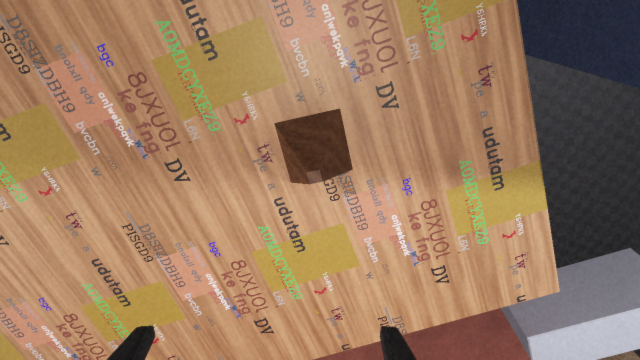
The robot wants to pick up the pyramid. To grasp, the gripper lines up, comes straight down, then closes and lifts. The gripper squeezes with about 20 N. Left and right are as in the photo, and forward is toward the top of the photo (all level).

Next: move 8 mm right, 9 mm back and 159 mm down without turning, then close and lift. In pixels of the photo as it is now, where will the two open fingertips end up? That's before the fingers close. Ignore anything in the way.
(243, 179) and (358, 180)

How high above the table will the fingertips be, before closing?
26 mm

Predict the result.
It slips out as the fingers close.

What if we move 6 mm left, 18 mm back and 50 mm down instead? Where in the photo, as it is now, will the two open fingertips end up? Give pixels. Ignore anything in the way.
(184, 284) and (352, 285)

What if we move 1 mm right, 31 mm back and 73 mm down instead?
(211, 276) and (360, 277)
